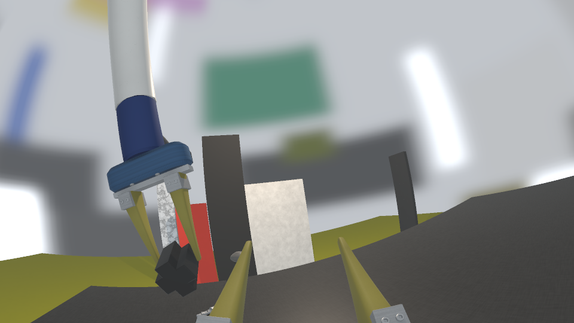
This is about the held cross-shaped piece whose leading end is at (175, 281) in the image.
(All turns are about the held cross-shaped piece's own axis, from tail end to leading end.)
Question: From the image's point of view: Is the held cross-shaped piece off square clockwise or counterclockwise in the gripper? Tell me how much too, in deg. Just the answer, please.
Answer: Counterclockwise, 13°

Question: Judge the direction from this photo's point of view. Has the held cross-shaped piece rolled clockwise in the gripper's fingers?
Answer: No

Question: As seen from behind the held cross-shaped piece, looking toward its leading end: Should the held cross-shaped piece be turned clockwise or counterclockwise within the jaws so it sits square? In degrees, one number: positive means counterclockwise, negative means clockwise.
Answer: 13

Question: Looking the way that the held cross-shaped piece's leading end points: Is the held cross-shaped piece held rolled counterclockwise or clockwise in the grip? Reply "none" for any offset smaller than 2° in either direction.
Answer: Clockwise
